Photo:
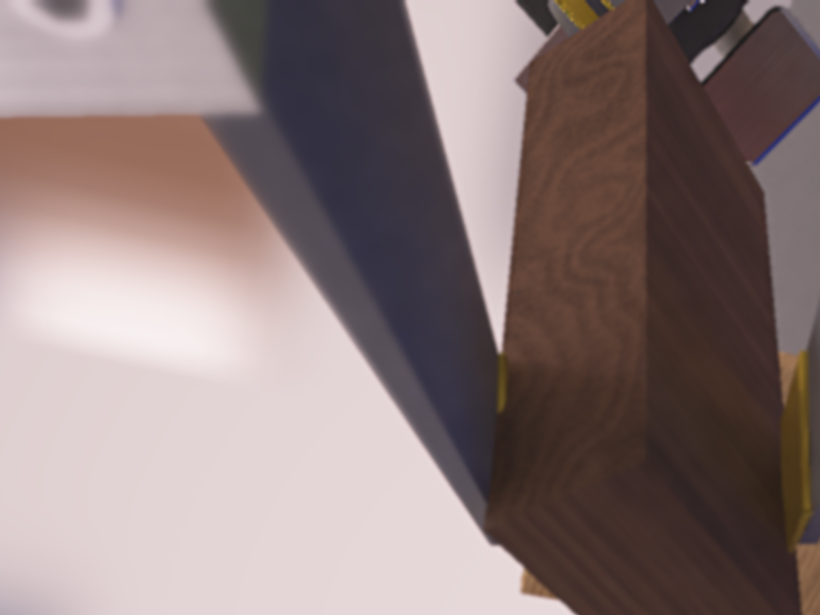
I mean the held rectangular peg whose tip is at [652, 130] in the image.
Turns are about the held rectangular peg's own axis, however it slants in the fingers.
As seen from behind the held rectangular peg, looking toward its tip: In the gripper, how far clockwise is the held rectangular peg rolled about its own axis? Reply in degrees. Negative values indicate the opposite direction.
-31

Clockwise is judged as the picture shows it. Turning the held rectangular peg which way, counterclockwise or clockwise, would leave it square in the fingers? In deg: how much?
clockwise, 31 degrees

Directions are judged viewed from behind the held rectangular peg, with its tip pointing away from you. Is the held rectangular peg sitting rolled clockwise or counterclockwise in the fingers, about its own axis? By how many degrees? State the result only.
counterclockwise, 31 degrees
